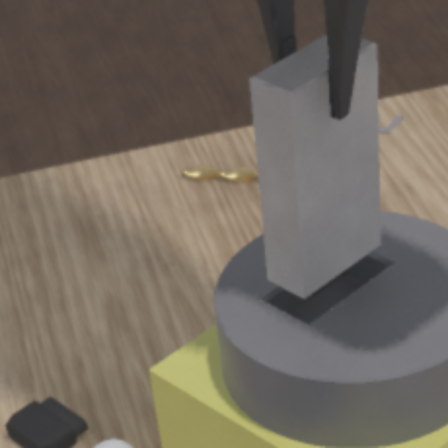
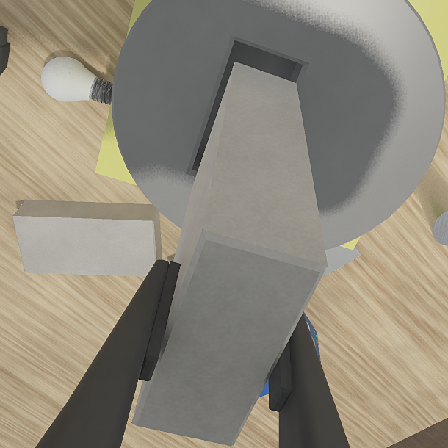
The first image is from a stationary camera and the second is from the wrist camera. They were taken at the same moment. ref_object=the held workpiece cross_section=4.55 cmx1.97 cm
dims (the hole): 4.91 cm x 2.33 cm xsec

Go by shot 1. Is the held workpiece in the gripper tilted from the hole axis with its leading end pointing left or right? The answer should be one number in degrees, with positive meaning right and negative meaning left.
0

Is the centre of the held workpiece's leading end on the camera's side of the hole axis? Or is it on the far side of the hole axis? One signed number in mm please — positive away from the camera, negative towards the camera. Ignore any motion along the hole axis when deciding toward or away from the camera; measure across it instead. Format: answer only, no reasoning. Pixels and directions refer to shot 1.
-1.0

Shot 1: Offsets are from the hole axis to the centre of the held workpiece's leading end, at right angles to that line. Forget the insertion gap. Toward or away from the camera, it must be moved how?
Away from the camera
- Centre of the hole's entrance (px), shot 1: x=328, y=280
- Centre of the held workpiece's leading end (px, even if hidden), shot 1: x=324, y=263
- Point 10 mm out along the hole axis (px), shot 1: x=327, y=260
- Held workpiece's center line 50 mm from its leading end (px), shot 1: x=319, y=154
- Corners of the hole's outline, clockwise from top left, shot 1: x=265, y=298, x=346, y=242, x=389, y=262, x=308, y=321
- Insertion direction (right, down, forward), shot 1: [0.06, 0.73, 0.68]
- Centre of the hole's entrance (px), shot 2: x=244, y=121
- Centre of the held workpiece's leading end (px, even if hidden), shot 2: x=241, y=136
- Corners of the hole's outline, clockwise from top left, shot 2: x=234, y=41, x=303, y=66, x=253, y=190, x=191, y=171
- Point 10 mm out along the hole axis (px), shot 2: x=243, y=133
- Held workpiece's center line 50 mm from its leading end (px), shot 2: x=233, y=223
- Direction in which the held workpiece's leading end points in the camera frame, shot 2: [-0.01, -0.46, 0.89]
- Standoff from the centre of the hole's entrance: 9.1 mm
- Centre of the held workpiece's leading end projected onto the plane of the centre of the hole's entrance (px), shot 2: x=243, y=125
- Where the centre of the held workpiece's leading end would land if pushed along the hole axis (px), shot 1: x=325, y=282
